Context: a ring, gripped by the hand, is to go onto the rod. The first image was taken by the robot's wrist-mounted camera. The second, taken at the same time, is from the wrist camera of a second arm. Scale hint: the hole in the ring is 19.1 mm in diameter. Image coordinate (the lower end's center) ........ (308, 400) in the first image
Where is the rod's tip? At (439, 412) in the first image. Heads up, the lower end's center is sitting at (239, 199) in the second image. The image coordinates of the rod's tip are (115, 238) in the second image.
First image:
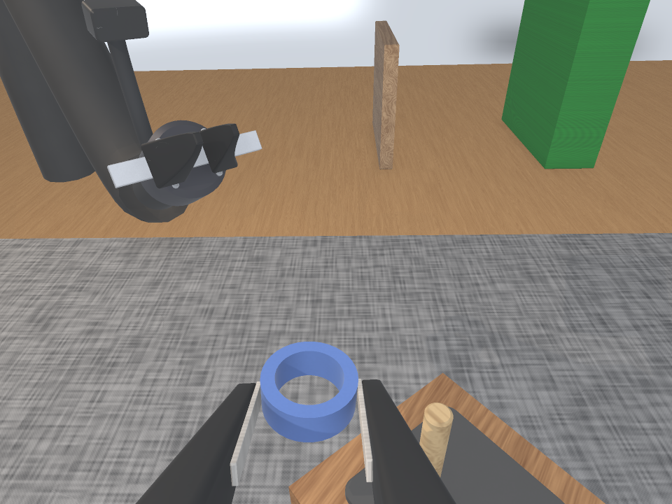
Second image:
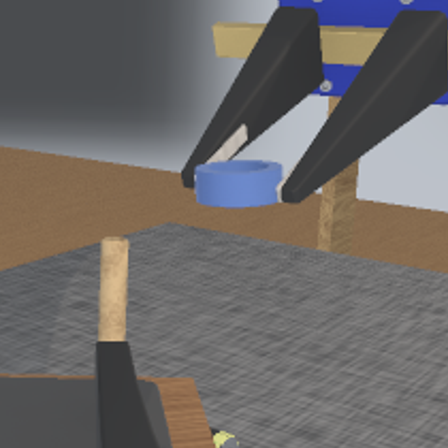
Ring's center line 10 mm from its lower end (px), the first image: (309, 377)
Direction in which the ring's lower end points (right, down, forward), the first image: [-0.05, 0.84, 0.54]
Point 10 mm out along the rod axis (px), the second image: (116, 209)
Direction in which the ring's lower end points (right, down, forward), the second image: [0.06, 0.98, 0.20]
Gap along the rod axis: 18.2 mm
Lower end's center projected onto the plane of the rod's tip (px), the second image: (235, 255)
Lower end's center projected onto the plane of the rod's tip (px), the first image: (312, 437)

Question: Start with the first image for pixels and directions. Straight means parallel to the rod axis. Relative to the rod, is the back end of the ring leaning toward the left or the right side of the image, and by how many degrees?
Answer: Toward the right side, 3.7 degrees

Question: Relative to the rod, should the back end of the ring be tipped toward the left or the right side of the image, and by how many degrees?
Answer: Toward the left side, 3.7 degrees

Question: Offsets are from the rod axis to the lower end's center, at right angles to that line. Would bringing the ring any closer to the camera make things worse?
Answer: Yes

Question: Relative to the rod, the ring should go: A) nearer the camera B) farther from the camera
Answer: B

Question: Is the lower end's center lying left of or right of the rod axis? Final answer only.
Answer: Left

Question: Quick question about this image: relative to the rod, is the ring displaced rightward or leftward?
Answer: It's displaced leftward.

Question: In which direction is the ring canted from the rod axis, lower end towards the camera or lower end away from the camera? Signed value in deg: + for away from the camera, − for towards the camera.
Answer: -2.6

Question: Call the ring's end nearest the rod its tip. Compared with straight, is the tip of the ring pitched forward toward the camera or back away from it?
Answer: The tip is pitched forward toward the camera.

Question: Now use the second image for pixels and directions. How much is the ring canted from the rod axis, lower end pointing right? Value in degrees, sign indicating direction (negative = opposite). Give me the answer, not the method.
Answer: +4.6

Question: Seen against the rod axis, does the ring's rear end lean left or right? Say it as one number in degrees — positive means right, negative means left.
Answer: -4.6
